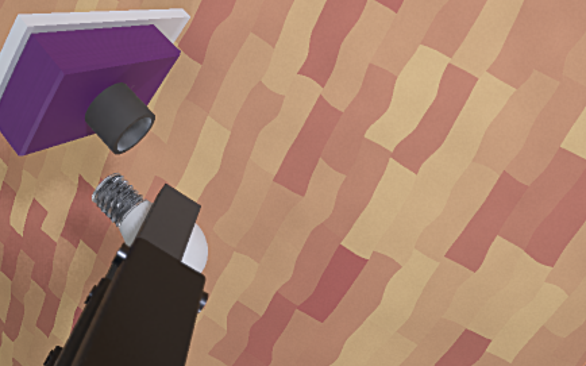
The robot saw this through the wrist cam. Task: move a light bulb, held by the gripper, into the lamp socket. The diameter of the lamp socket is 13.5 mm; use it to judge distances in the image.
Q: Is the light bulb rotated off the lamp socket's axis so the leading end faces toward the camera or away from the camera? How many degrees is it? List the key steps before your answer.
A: Leading end at (105, 186)
10 mm back along its center line: (129, 211)
If it were straight, that would be at (129, 212)
The difference has a component of 0.3 px toward the camera
At about 0.9 px/mm, that's 0.3 / 0.9 = 0.3 mm
Its back end leans asin(0.3 / 10) = 2° that way, so its leading end points away from the camera
=> 2° away
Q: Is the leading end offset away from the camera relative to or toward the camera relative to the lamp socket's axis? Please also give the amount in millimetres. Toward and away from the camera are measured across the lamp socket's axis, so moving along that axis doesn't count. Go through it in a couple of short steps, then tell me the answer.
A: Leading end at (105, 186), lamp socket at (134, 134)
Gap along the axis ≈ 6.1 mm
Pushed straight in, it lands at (92, 171)
Its miss has a component of 2.1 px toward the camera
Scale that way ≈ 1.16 px/mm
Offset = 2.1 / 1.16 = 1.8 mm
=> 1.8 mm toward
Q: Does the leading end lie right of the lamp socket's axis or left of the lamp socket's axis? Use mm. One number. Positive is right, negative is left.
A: -16.7
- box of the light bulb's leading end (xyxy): [90, 171, 120, 201]
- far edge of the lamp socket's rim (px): (138, 140)
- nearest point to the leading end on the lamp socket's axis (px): (148, 148)
